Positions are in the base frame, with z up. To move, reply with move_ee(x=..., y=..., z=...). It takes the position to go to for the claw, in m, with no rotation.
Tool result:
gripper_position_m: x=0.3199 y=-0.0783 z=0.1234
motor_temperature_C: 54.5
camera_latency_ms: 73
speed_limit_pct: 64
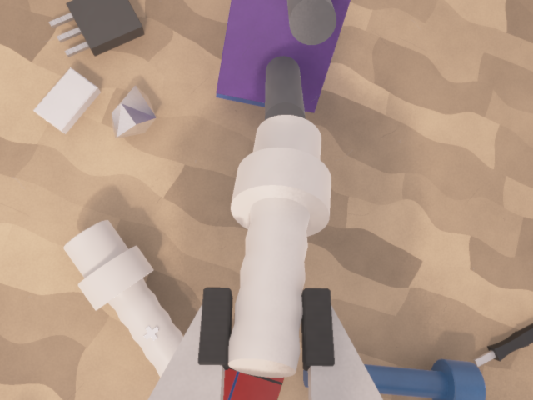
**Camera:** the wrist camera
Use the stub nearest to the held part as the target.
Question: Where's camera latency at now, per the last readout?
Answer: 73 ms
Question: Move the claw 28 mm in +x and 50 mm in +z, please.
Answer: move_ee(x=0.3479, y=-0.0783, z=0.1734)
